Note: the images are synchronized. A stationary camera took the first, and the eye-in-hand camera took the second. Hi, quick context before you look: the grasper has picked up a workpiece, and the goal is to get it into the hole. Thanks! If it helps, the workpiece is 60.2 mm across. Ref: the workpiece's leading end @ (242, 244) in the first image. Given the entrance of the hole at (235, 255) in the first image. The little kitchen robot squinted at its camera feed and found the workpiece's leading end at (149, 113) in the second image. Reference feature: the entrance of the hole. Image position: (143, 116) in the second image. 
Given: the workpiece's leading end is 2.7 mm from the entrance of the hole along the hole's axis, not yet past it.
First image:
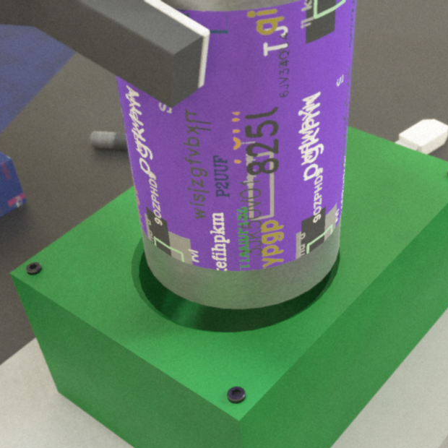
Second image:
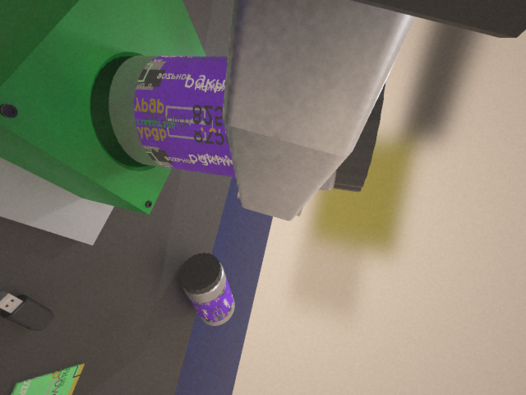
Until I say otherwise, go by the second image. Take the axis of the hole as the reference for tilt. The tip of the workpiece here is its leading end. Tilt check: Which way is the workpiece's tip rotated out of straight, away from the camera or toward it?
The tip is rotated 2.6° toward the camera.
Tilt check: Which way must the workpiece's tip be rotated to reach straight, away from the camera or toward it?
The tip must be rotated 2.6° away from the camera.
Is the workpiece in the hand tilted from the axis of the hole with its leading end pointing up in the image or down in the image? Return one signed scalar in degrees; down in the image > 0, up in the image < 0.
0.8
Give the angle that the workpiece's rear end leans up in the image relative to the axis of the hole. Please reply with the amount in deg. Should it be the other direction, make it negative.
0.8
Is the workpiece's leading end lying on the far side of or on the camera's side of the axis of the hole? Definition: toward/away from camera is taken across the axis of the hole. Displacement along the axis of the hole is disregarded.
Far side
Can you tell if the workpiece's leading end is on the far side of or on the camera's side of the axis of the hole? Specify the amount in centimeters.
Far side, 0.24 cm
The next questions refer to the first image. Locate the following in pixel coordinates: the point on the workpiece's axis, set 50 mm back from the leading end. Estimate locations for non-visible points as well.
(235, 102)
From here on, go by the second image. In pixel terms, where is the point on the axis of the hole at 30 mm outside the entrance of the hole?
(186, 120)
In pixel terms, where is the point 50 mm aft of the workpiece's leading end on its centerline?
(227, 120)
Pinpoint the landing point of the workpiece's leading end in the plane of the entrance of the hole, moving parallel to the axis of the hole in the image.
(146, 113)
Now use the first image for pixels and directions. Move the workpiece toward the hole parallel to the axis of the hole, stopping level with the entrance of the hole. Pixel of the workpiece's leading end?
(242, 251)
